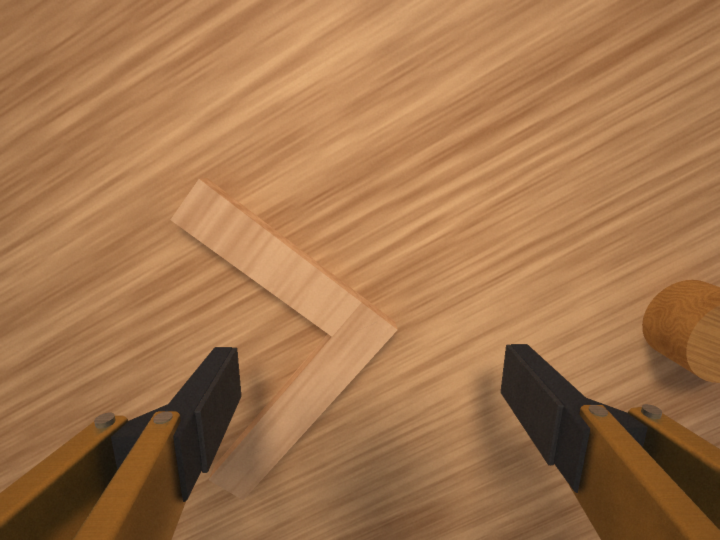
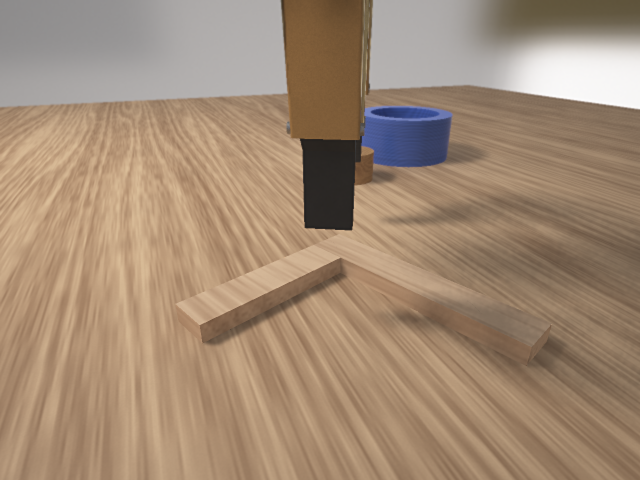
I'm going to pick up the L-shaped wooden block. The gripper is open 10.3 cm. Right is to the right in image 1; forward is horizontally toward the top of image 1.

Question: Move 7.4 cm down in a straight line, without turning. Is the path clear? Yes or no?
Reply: No
